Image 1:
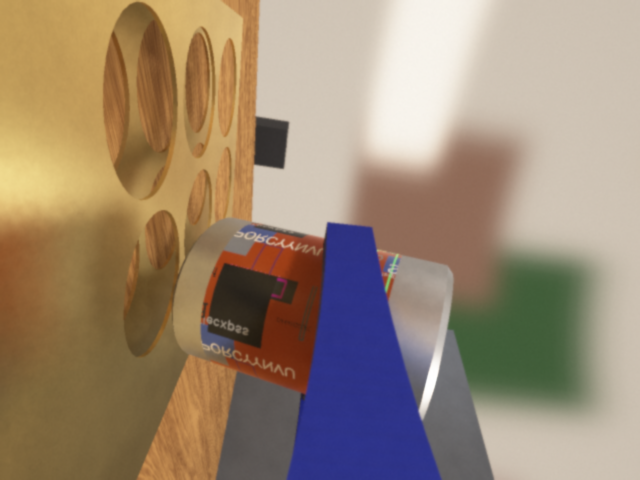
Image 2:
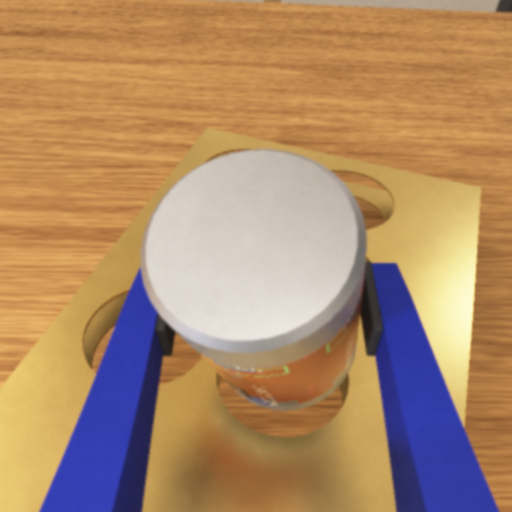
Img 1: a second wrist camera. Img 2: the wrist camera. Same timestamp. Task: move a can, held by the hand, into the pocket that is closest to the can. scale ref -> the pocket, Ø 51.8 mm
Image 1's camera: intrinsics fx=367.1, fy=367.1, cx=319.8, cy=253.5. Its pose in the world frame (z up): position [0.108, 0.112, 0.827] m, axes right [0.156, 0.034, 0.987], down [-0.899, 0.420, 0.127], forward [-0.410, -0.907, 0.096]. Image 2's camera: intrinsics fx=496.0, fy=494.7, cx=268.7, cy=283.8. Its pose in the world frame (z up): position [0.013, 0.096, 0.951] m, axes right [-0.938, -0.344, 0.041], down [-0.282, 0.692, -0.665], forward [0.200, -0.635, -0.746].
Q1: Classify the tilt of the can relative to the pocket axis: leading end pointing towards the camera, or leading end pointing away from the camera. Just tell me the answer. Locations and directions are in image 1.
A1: Away

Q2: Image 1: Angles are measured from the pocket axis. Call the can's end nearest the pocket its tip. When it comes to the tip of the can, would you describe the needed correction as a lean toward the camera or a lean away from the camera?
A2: Toward

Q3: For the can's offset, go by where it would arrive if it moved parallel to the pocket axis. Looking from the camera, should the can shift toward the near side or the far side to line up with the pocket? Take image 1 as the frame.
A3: Near side

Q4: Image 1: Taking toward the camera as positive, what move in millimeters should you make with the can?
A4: 1.0 mm

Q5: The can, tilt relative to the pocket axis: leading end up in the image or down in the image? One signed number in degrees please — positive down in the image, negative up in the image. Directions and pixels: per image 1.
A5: -8

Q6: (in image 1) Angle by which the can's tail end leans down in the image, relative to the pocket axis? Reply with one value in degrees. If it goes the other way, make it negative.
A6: 8

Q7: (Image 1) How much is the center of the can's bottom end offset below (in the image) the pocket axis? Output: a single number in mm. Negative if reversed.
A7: -1.5

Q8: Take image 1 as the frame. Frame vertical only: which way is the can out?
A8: Toward the top
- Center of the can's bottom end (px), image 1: (214, 284)
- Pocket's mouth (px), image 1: (156, 282)
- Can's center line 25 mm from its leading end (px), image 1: (277, 302)
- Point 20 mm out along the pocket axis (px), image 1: (213, 289)
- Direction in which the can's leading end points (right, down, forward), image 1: [-0.94, -0.22, 0.25]
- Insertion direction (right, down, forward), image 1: [-0.99, -0.13, -0.10]
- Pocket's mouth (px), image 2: (282, 373)
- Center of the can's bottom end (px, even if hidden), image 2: (285, 340)
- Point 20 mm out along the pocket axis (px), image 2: (286, 344)
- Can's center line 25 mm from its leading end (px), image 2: (277, 317)
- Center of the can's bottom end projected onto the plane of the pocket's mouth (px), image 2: (282, 369)
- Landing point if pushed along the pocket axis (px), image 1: (158, 278)

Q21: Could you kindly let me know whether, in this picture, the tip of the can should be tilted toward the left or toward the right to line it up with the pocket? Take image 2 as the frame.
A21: The tip should be tilted toward the left.
